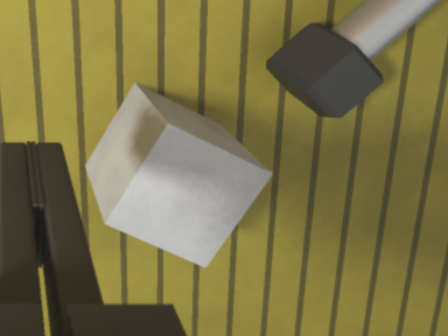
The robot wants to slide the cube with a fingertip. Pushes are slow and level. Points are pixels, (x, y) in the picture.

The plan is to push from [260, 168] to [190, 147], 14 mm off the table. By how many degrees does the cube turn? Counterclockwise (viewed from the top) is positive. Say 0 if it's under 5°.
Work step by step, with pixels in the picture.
In the picture, it goes mostly left.
The center of mass is at [167, 169]. Projected to the push's height, it's at [159, 156].
The push's line passes above the center of mass.
Pushing left, above the center of mass, turns it counterclockwise.
Answer: 25
